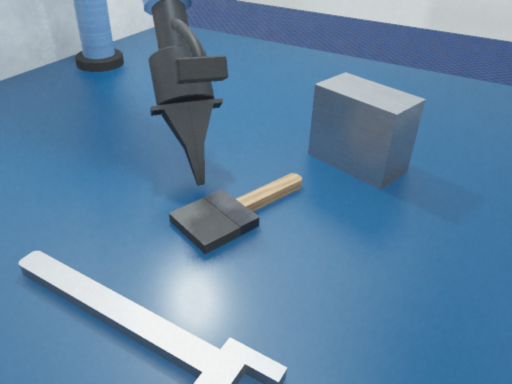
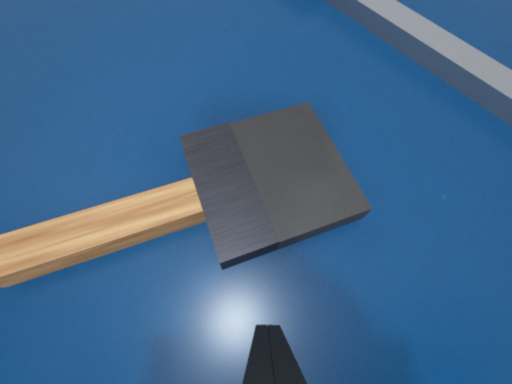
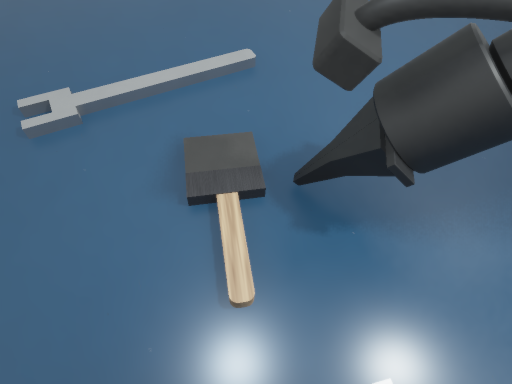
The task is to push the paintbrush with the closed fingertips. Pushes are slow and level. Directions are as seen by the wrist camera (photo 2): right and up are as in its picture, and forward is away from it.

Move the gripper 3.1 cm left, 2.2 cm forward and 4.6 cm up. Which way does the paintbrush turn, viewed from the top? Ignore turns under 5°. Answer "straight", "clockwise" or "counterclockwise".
clockwise
